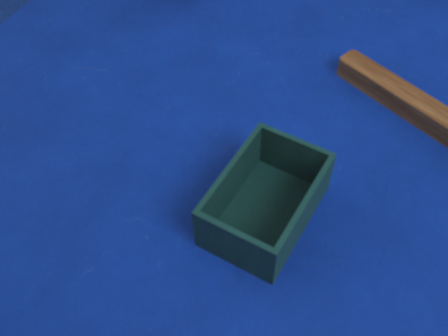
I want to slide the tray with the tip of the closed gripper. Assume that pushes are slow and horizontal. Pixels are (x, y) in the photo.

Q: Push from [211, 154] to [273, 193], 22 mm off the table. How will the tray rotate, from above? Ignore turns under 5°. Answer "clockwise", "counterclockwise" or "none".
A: clockwise
